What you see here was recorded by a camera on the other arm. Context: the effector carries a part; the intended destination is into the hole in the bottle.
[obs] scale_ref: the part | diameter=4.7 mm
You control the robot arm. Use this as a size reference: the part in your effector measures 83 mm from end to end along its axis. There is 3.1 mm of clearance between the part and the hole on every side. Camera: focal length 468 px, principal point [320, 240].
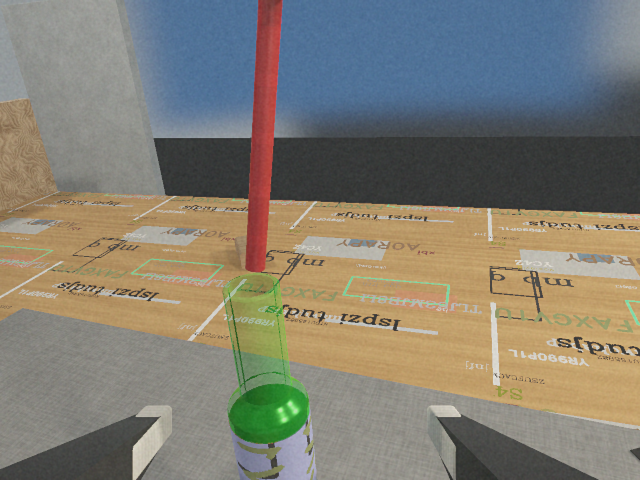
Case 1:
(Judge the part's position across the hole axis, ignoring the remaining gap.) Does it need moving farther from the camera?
Yes.
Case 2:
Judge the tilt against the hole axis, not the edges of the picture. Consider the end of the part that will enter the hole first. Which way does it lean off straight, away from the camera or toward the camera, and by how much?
Toward the camera, 2°
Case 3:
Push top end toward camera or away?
toward
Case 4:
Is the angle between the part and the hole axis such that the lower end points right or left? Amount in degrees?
10° left
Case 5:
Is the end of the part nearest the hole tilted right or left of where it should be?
left
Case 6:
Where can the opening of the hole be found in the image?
[251, 285]
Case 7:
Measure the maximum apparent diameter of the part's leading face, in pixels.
20
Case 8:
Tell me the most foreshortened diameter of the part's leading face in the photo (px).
8
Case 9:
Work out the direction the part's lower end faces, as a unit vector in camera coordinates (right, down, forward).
[-0.10, 0.93, 0.35]
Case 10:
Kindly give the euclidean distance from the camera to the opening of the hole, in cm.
11.5 cm
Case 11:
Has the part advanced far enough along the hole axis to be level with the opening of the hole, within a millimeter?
no
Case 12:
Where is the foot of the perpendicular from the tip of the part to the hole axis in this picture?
[248, 267]
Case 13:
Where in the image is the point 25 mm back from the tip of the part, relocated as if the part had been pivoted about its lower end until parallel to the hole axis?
[240, 164]
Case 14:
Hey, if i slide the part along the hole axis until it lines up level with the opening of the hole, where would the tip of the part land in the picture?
[257, 286]
